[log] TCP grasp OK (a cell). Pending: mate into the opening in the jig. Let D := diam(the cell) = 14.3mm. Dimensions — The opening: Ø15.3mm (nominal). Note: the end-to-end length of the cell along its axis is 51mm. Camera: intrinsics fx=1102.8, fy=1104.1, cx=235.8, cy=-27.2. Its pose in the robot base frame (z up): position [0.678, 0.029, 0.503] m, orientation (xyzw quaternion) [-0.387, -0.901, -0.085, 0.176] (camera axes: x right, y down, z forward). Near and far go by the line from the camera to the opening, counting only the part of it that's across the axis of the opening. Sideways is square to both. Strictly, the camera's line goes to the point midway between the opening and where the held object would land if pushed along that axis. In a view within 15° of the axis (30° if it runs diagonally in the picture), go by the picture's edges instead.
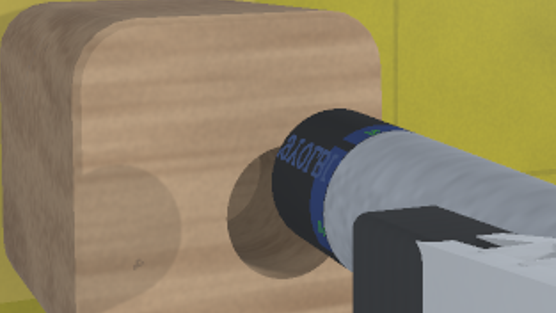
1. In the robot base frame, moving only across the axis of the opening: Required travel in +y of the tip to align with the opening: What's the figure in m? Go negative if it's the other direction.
0.0043
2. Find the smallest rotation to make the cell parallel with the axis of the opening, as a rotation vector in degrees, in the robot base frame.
[0, -3, 0]
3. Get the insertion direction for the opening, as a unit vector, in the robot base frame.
[0.00, 0.00, -1.00]
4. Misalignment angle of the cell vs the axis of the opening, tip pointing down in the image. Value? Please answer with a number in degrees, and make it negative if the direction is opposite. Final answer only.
-3
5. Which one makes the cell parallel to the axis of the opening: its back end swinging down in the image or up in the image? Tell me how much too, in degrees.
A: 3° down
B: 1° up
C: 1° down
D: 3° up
D
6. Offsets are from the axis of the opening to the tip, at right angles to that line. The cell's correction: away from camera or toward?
Away from the camera.
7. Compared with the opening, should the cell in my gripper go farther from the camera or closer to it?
It should go farther from the camera.
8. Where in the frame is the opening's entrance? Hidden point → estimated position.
(289, 211)
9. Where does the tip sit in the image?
(333, 175)
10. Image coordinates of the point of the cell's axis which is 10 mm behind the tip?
(378, 199)
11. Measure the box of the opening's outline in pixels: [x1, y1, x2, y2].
[227, 144, 347, 279]
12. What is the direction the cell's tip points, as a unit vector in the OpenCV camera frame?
[-0.35, -0.05, 0.94]
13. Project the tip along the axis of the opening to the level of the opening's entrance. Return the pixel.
(288, 157)
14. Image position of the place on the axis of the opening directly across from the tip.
(333, 234)
